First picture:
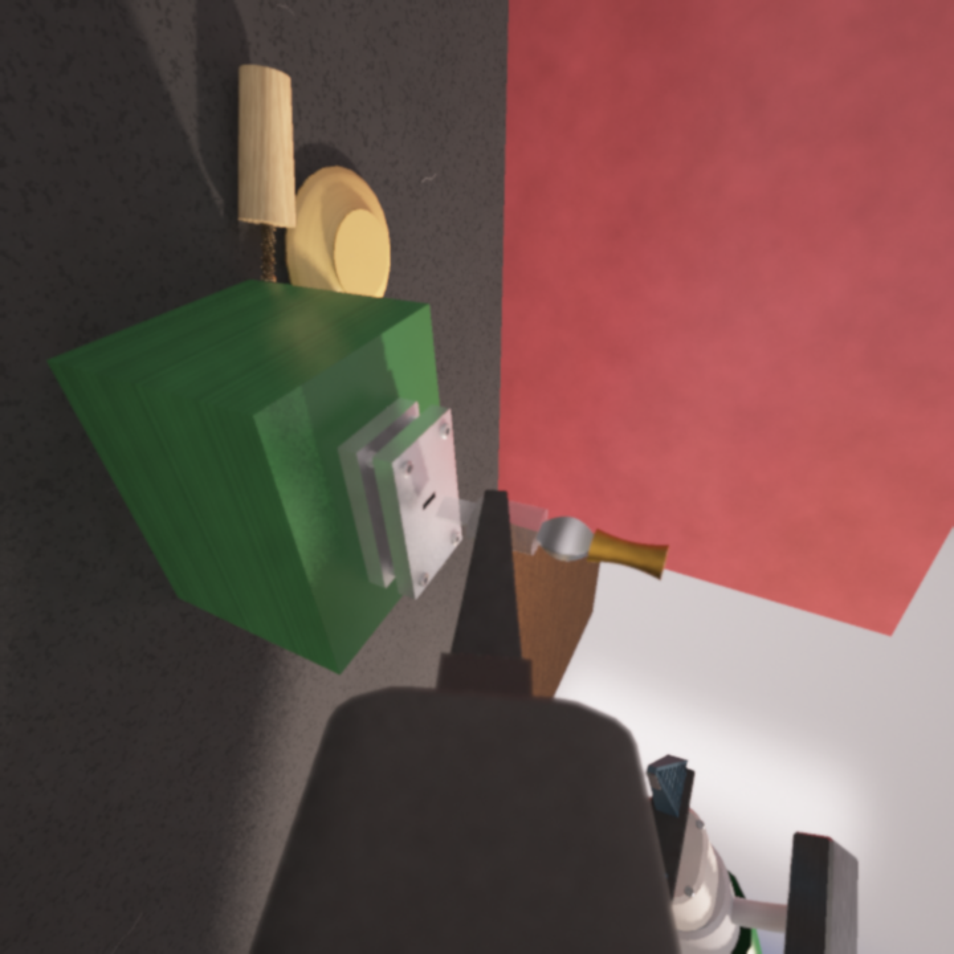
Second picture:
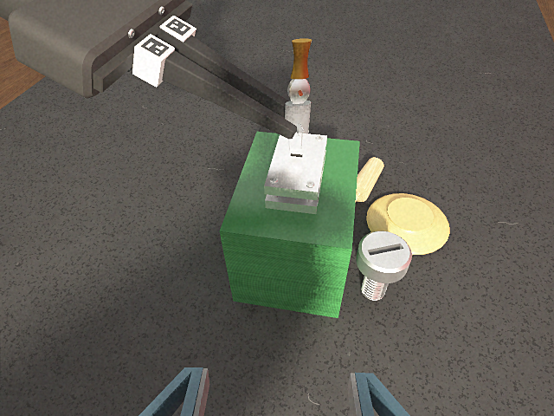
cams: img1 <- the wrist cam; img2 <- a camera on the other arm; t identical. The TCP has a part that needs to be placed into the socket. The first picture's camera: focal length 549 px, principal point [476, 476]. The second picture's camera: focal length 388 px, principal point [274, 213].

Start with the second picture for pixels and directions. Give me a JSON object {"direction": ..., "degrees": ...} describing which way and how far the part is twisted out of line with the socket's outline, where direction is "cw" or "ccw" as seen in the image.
{"direction": "ccw", "degrees": 22}
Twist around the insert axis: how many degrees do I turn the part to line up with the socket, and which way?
22°, clockwise
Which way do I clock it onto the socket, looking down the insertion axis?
Clockwise
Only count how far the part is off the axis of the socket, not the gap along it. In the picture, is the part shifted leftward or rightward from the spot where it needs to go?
It's shifted leftward.
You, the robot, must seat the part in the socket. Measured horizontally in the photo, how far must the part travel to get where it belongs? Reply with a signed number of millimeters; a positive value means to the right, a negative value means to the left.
+0.9 mm
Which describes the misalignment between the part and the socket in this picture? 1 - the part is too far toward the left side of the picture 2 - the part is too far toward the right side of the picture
1
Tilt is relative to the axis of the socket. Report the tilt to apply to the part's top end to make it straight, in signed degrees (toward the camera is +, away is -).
+2°
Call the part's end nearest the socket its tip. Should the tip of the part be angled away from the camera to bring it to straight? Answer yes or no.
yes
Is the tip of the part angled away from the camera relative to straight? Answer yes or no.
no
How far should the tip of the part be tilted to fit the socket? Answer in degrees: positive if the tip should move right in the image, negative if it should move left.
+2°
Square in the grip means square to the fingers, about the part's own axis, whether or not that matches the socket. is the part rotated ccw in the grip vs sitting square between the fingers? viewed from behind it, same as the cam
yes
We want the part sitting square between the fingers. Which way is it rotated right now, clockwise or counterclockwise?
Right now it's rotated counterclockwise, by 30°.
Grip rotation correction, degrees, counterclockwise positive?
-30°
